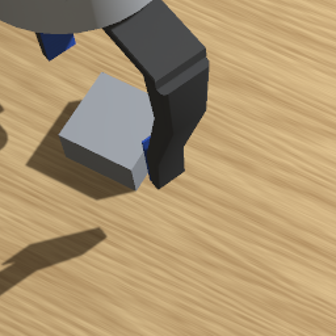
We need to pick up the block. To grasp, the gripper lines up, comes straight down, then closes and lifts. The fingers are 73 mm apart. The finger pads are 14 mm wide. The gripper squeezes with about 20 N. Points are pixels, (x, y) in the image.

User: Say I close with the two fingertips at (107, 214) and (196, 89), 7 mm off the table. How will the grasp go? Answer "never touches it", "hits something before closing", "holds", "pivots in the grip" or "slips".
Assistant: holds
